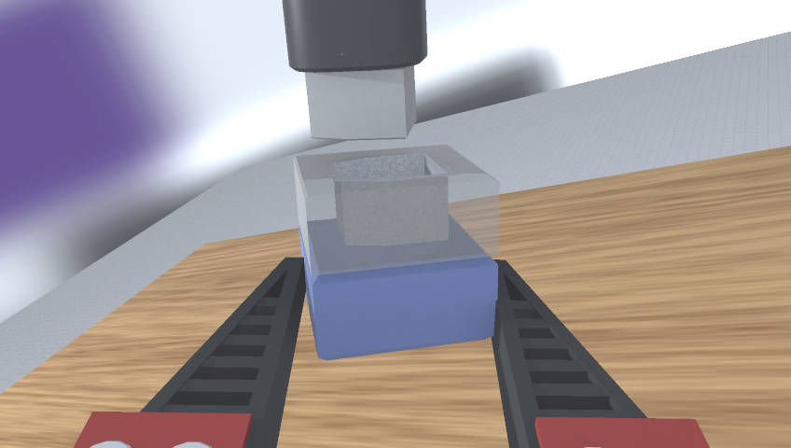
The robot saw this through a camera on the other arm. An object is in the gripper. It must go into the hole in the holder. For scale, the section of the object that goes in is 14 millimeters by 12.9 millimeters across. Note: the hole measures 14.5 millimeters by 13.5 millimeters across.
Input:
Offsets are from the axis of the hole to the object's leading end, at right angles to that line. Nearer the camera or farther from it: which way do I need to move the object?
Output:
Nearer the camera.

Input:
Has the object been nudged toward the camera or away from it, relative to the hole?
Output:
Away from it

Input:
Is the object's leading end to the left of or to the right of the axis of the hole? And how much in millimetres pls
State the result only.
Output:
2.9 mm left

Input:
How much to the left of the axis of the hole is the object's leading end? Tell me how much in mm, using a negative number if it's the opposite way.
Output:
+2.9

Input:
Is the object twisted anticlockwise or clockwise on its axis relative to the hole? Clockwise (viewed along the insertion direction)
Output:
Clockwise
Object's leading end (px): x=365, y=131
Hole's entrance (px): x=386, y=166
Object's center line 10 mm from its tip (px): x=360, y=61
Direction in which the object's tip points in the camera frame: [0.06, 0.94, 0.34]
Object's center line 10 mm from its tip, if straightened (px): x=361, y=61
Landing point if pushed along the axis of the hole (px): x=366, y=161
